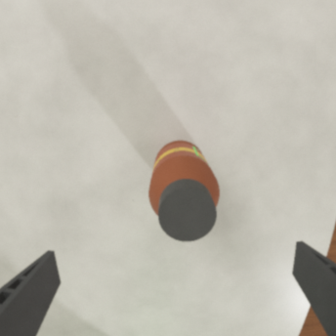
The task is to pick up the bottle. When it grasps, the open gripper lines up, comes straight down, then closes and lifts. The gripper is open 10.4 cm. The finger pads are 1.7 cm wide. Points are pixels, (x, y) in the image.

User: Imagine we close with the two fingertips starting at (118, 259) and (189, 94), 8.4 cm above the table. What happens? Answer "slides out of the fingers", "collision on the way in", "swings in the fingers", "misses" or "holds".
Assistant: slides out of the fingers
